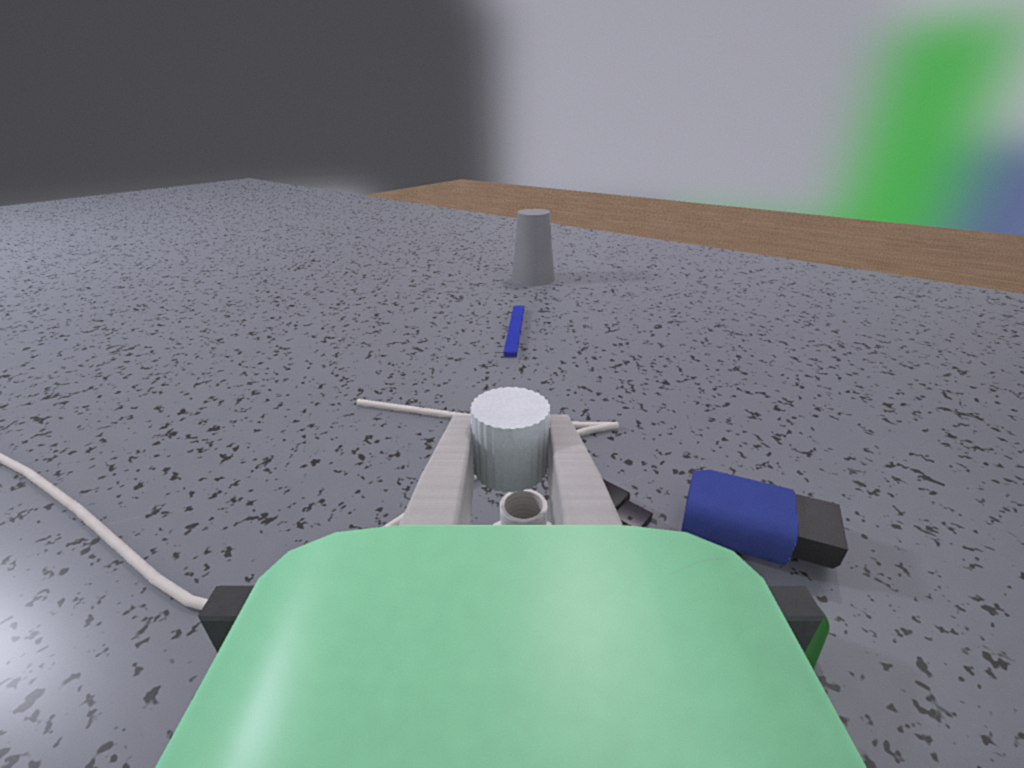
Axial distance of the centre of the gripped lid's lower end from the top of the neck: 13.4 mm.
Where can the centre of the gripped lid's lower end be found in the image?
[510, 467]
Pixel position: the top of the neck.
[523, 504]
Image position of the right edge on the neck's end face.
[547, 504]
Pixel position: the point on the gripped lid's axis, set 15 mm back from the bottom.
[510, 417]
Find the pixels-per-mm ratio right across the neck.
3.8
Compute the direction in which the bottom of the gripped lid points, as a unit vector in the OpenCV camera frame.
[0.00, 0.86, 0.51]
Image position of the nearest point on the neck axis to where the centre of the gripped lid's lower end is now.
[523, 465]
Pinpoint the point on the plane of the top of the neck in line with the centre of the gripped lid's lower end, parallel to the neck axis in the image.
[511, 506]
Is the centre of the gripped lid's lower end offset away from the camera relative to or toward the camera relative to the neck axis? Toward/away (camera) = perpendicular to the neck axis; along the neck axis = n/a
Toward
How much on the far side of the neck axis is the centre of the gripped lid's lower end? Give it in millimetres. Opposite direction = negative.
-0.9
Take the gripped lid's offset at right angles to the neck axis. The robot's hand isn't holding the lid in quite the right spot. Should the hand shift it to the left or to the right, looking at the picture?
It should shift it to the right.
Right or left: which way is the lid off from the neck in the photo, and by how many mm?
Left, 3.3 mm
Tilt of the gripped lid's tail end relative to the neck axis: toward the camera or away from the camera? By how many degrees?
Away, 1°
